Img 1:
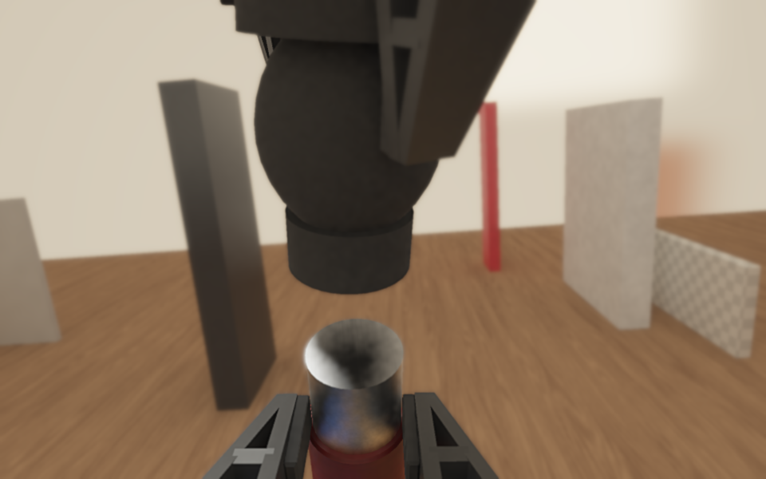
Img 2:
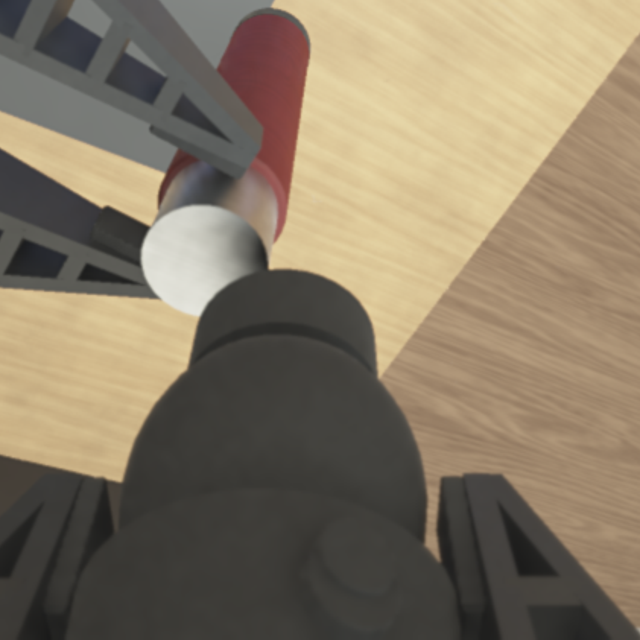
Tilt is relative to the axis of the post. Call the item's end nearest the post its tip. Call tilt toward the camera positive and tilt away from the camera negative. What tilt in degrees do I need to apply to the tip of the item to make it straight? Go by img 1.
-3°

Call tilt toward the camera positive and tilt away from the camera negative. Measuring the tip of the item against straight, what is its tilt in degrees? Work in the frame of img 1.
+3°

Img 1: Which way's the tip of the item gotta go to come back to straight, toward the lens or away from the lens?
Away

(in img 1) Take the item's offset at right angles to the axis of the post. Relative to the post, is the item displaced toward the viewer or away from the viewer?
Away from the viewer

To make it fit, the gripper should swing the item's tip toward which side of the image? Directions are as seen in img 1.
Right
